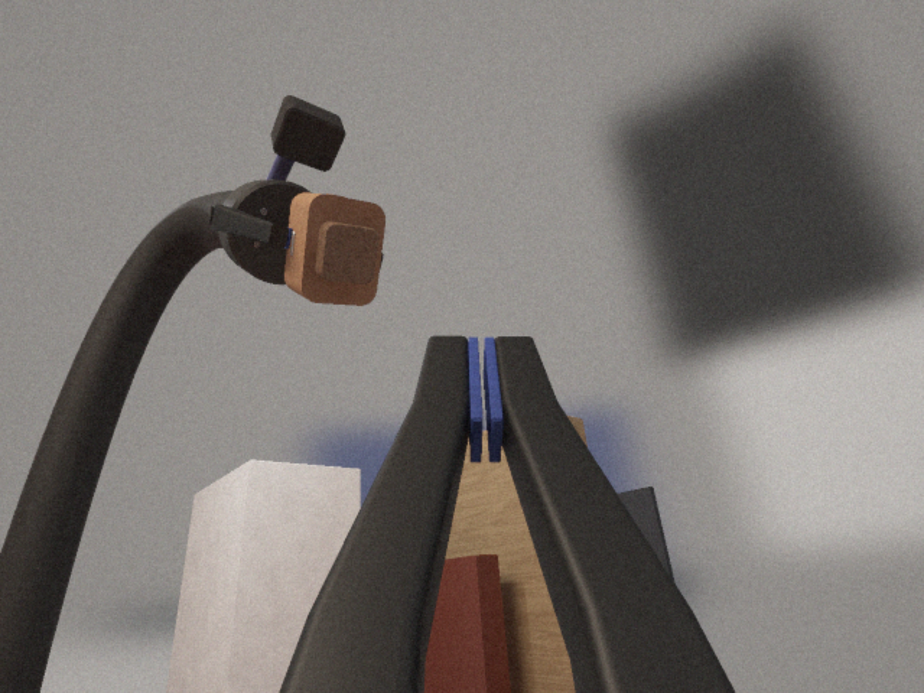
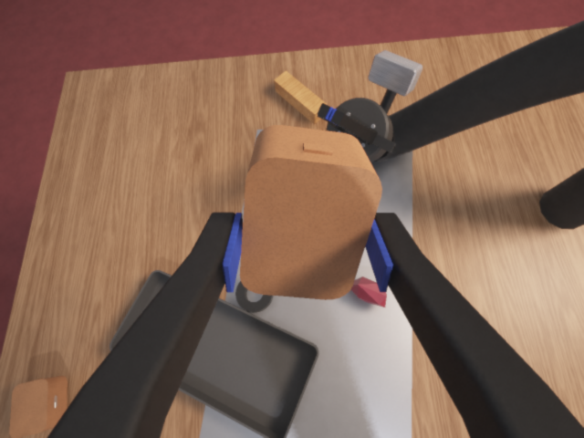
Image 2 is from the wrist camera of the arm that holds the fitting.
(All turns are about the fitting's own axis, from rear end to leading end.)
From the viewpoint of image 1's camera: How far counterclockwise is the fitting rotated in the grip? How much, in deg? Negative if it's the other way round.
+7.1

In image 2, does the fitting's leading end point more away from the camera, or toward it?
away
